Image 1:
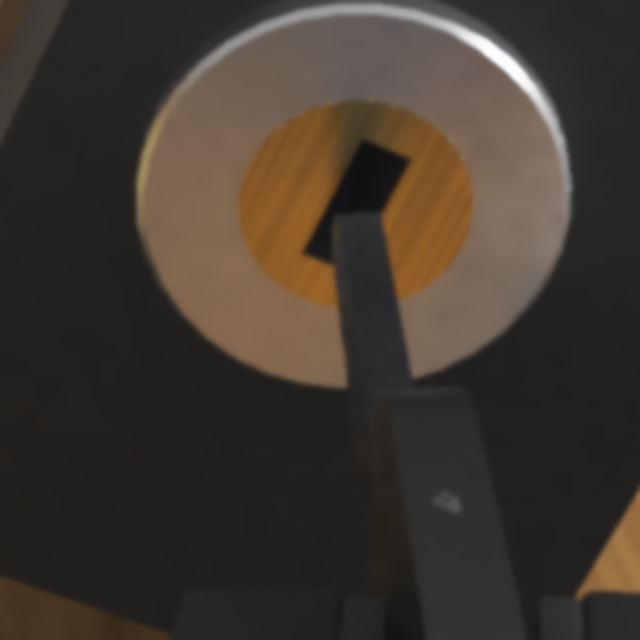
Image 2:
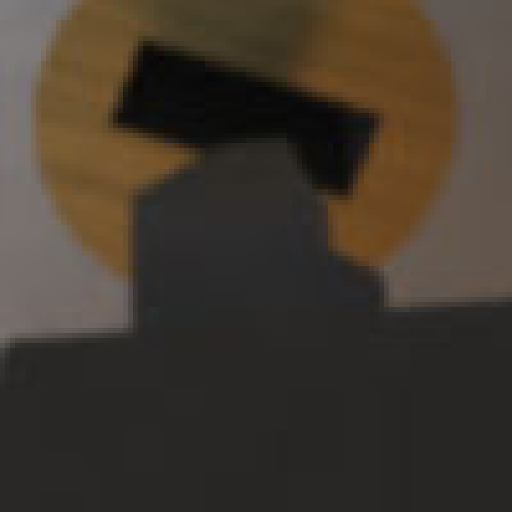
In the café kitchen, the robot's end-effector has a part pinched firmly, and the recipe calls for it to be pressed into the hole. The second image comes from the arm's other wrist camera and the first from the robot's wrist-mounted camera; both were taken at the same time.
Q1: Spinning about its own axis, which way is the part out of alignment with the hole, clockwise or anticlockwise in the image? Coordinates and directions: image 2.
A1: It's out anticlockwise.

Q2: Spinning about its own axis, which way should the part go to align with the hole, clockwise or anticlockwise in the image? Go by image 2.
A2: It should go clockwise.

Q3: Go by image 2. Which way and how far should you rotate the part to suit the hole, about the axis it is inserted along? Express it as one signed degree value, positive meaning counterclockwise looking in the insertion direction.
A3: -25°

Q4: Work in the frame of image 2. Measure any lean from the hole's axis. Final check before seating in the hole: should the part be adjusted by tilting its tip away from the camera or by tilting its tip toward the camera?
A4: It should be adjusted by tilting its tip 5° toward the camera.

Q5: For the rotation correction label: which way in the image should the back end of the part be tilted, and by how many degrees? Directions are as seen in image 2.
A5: Left, 2°
